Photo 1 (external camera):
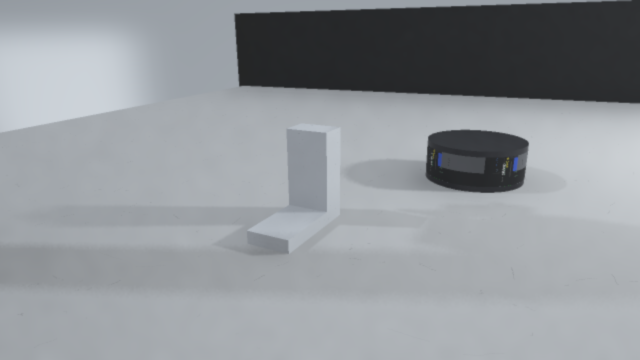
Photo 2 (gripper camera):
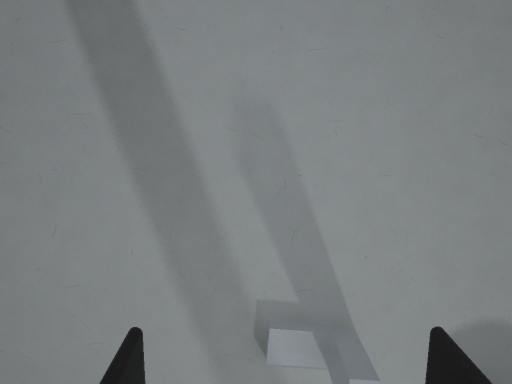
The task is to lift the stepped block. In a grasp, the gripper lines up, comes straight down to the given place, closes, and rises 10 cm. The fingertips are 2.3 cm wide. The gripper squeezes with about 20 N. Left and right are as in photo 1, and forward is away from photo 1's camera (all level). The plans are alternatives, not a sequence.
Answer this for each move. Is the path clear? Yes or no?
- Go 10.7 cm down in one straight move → Yes
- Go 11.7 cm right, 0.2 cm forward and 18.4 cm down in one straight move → Yes
